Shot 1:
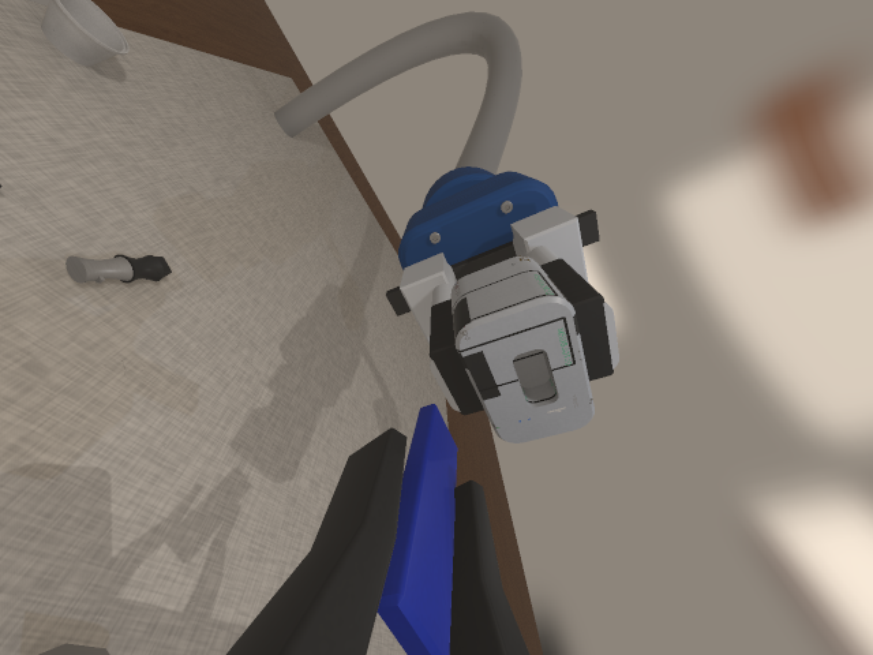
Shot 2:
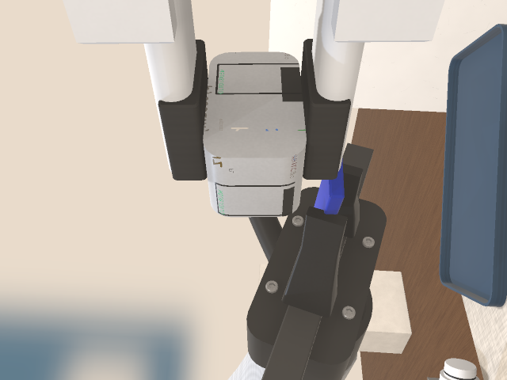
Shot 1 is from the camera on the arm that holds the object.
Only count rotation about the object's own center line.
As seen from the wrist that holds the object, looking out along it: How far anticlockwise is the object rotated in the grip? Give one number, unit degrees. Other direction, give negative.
-19.8
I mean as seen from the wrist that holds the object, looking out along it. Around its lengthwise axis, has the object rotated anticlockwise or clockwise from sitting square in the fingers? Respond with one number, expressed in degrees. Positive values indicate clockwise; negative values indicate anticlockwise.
+19.8
